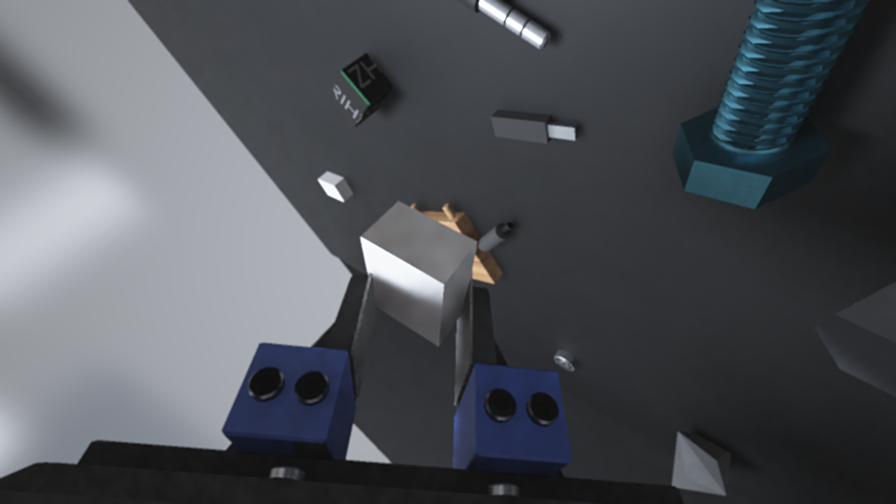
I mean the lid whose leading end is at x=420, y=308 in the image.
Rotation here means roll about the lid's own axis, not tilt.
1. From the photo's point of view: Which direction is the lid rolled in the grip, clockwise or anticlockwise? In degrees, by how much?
Clockwise, 29.6°
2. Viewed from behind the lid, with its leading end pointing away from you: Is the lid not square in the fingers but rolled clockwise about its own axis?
Yes
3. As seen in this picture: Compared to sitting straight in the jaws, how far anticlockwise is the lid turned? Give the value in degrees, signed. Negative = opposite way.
-29.6
